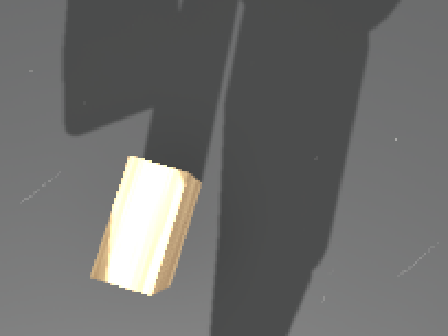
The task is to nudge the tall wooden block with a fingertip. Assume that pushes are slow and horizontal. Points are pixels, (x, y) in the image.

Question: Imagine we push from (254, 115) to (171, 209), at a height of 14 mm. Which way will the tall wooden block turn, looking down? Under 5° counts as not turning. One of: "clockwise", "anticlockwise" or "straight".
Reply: straight
